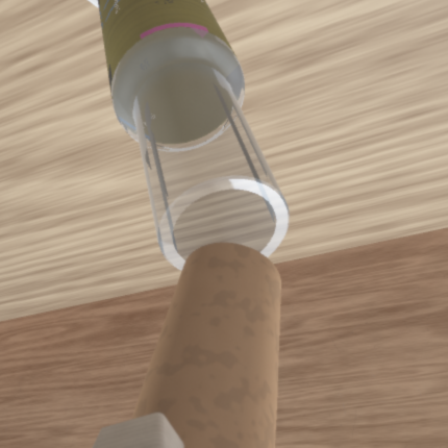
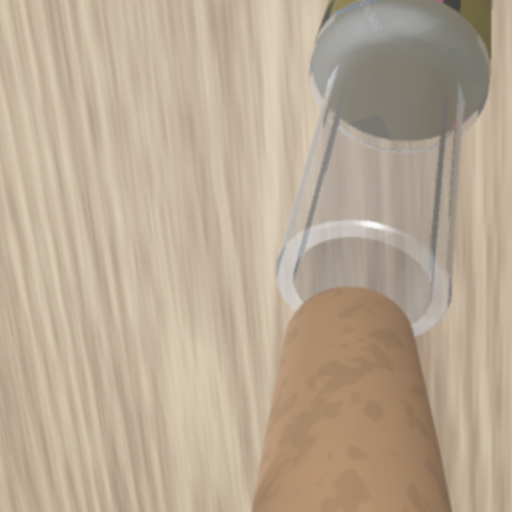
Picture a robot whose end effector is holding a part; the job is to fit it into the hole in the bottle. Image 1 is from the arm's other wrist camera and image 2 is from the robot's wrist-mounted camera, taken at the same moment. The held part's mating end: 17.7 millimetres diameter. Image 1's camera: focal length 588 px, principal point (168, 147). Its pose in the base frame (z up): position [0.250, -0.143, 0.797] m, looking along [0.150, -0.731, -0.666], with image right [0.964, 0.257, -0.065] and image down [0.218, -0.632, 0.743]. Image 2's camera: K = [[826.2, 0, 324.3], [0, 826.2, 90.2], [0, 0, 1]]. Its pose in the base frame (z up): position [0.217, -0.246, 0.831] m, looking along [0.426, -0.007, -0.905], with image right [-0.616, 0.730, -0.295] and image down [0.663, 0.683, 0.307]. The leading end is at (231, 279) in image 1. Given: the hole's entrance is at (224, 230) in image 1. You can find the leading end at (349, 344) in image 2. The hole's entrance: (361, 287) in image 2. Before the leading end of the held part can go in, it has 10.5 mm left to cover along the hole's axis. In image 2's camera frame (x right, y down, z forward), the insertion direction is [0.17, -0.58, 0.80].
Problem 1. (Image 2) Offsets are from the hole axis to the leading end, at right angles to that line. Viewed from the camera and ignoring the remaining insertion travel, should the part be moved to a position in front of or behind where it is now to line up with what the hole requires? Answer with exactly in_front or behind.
behind

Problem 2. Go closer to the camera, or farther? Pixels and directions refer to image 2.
Farther.

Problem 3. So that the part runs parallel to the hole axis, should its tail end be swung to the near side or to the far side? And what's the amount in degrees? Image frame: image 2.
20.5 degrees to the far side

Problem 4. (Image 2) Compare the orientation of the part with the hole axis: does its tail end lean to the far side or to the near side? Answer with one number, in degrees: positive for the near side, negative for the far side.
20.5

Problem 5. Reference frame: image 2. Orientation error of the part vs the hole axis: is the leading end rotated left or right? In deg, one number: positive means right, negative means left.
-6.2

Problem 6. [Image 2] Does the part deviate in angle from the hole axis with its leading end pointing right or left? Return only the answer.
Left

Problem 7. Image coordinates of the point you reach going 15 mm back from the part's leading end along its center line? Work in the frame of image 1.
(216, 357)

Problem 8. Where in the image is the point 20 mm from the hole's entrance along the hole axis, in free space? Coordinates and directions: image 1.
(255, 322)

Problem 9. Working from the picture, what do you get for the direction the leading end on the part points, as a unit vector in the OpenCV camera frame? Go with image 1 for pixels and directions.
[0.22, -0.55, 0.80]

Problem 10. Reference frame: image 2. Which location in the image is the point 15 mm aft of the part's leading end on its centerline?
(350, 427)

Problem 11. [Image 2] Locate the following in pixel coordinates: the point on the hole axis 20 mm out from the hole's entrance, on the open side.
(338, 422)

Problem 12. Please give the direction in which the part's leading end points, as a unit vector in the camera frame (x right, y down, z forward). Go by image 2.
[0.02, -0.28, 0.96]

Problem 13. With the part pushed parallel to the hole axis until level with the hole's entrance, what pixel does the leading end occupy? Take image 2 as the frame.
(361, 279)

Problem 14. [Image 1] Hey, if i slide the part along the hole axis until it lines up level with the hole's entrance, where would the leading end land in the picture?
(217, 234)

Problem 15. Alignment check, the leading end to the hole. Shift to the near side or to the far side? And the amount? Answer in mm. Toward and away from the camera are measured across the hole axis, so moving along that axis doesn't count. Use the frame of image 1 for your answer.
0.3 mm to the near side
